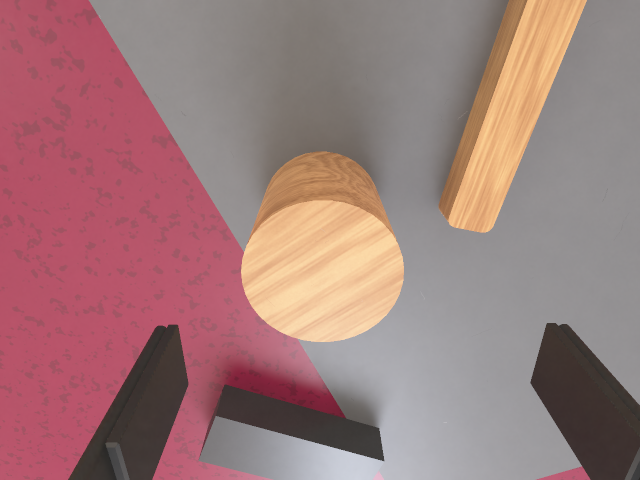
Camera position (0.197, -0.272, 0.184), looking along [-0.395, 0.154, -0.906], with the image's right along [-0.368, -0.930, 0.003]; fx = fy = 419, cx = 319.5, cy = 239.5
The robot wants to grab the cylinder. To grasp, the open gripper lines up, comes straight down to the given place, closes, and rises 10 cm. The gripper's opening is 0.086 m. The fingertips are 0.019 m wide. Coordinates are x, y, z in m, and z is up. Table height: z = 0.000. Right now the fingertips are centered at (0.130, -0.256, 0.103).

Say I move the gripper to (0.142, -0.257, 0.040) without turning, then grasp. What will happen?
It's held firmly, and lifts cleanly.

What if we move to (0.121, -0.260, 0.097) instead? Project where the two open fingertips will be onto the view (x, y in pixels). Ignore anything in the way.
(219, 357) and (545, 355)

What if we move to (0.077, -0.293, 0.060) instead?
(374, 351) and (604, 350)
